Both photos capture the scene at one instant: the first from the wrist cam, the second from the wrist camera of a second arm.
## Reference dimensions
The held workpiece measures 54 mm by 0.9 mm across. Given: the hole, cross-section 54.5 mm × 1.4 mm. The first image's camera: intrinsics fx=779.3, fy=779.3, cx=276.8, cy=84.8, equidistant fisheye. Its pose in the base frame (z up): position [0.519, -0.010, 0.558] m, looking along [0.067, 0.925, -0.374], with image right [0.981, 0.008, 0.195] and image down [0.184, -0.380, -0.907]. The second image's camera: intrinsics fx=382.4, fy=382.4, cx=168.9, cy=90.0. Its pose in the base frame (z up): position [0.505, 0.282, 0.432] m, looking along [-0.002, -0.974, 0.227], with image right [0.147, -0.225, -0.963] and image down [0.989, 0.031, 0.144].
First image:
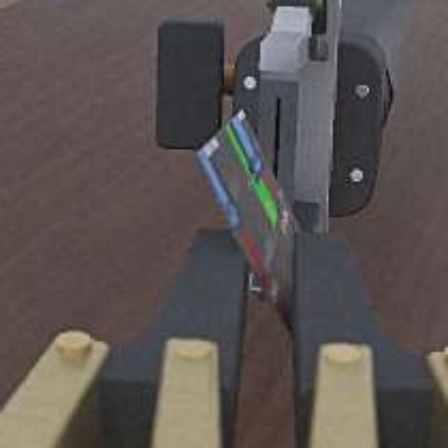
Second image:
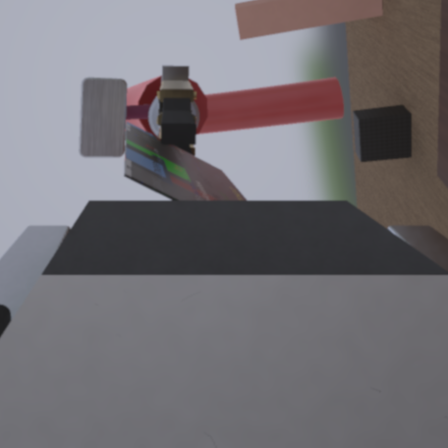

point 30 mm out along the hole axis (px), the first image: (273, 222)
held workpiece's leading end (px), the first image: (283, 197)
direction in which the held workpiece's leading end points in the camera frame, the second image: [0.11, 0.08, -0.99]
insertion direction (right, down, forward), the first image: [0.00, -0.16, 0.99]
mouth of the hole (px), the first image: (274, 188)
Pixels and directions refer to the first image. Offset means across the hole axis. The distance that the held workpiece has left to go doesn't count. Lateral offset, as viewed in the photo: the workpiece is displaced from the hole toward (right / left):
Right
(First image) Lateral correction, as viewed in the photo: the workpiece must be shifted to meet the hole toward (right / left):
Left
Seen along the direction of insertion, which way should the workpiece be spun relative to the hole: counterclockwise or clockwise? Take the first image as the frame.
It should be spun clockwise.
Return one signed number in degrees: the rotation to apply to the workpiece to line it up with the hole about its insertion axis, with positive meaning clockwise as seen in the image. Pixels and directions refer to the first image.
28
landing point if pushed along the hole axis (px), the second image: (216, 231)
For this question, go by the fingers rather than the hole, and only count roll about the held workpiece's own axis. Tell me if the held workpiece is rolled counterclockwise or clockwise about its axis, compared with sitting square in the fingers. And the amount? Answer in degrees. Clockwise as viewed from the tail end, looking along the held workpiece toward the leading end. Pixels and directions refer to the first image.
counterclockwise, 27°
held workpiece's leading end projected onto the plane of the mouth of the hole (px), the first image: (283, 188)
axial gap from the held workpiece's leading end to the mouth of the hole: 8.6 mm
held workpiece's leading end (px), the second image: (212, 218)
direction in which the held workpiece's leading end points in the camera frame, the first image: [0.04, -0.05, 1.00]
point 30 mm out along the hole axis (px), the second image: (206, 187)
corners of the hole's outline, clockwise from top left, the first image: (276, 100), (281, 100), (273, 271), (268, 271)
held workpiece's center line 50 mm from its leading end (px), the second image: (185, 167)
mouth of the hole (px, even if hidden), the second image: (217, 222)
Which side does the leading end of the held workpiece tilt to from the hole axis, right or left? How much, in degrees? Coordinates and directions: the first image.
right, 2°
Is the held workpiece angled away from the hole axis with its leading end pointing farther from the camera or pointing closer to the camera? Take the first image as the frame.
farther
